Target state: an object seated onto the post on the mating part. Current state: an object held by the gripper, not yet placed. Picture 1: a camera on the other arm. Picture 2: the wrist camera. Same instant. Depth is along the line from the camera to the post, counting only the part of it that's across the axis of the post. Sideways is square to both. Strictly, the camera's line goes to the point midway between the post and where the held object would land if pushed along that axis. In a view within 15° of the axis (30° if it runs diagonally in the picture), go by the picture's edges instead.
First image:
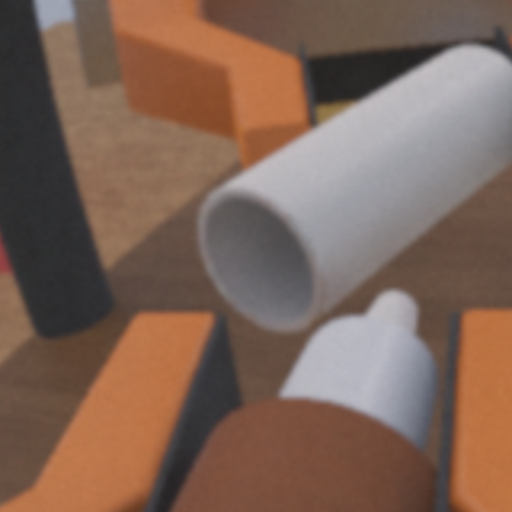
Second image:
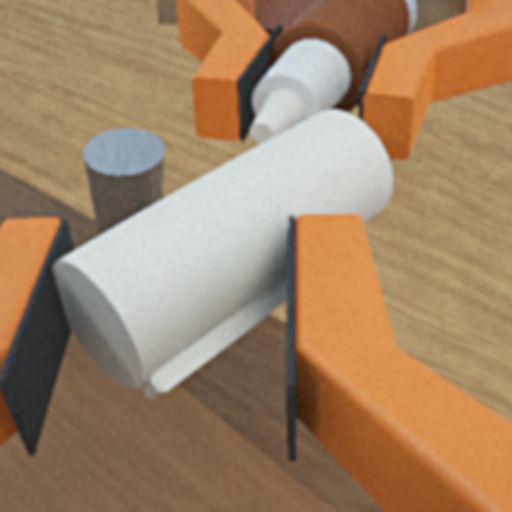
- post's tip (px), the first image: [396, 309]
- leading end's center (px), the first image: [257, 262]
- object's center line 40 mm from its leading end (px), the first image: [453, 124]
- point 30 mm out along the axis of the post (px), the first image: [451, 172]
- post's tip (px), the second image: [262, 134]
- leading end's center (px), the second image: [346, 163]
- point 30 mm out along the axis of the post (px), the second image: [175, 236]
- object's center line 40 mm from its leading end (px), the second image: [139, 296]
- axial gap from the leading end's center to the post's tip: 0.006 m
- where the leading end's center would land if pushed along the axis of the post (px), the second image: [357, 146]
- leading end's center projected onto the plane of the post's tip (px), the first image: [239, 291]
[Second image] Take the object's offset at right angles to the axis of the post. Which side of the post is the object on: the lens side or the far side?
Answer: the lens side
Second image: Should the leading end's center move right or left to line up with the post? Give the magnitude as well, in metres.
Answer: left, 0.014 m
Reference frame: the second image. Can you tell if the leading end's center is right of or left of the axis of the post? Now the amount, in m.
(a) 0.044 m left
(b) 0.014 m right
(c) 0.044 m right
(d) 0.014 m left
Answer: b
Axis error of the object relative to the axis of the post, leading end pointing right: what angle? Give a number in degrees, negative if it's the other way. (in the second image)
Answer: 17
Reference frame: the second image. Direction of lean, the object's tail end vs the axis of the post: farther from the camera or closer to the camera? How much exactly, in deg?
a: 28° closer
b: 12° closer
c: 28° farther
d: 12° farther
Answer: d
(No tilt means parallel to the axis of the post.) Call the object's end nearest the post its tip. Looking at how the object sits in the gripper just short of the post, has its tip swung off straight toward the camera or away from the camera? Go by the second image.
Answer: Its tip has swung 12° toward the camera.
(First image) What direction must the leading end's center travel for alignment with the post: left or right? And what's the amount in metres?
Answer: right, 0.015 m
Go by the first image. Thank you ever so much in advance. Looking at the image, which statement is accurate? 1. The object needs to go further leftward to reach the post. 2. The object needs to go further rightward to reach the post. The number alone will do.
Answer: 2
